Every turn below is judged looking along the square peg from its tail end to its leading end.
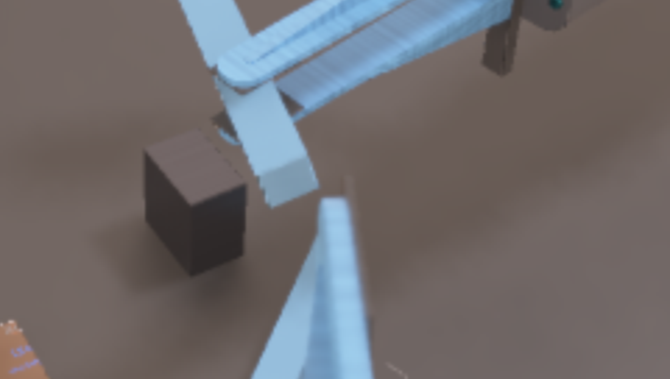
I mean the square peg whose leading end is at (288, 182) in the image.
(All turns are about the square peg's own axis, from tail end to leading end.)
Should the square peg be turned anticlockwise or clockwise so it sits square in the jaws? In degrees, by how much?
16° anticlockwise
